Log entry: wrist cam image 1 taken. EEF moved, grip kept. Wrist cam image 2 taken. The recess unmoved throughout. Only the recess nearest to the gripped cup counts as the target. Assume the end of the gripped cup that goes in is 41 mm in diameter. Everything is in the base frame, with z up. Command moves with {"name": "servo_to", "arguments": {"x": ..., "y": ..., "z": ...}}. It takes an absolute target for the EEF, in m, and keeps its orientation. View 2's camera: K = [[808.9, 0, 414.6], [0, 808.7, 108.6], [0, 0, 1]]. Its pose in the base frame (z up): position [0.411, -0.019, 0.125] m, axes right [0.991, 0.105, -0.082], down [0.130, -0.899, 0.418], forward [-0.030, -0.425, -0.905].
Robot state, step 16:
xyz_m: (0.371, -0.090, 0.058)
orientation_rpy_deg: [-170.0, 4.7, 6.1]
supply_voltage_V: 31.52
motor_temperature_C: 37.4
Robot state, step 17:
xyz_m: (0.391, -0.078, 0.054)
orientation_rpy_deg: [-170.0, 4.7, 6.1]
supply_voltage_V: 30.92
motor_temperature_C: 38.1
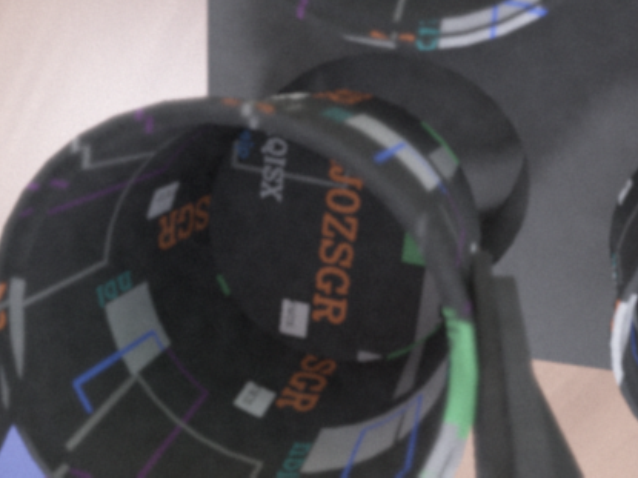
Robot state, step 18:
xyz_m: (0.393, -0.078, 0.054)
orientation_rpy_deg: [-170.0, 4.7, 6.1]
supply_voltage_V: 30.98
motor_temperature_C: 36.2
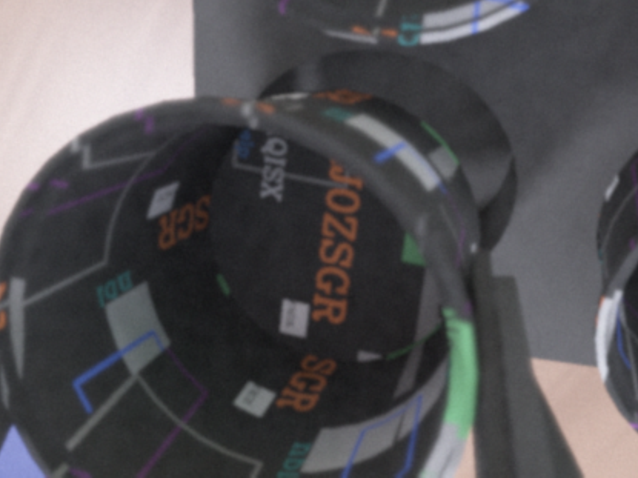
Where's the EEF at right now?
(0.393, -0.078, 0.054)
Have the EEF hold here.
{"name": "servo_to", "arguments": {"x": 0.393, "y": -0.078, "z": 0.054}}
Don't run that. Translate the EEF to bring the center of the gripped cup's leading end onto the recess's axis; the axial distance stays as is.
{"name": "servo_to", "arguments": {"x": 0.397, "y": -0.076, "z": 0.054}}
